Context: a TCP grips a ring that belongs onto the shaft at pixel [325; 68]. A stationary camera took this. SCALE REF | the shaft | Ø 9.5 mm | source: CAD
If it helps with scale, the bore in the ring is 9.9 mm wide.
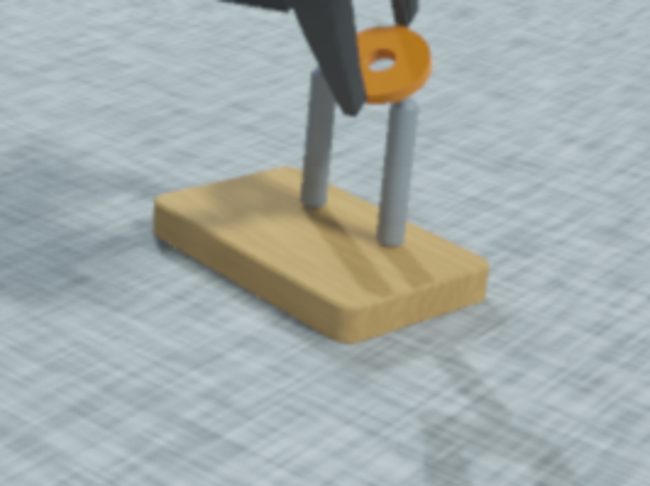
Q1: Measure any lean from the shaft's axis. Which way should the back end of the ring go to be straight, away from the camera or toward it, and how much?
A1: Away from the camera, 28 degrees.
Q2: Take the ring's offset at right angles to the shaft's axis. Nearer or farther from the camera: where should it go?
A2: farther
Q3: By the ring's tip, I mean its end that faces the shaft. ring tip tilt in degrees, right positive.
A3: 13
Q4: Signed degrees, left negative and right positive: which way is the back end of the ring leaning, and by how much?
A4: -13°
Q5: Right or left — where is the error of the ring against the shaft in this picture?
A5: Right
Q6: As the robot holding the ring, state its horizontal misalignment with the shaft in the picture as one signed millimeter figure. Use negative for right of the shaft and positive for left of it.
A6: -19.0 mm
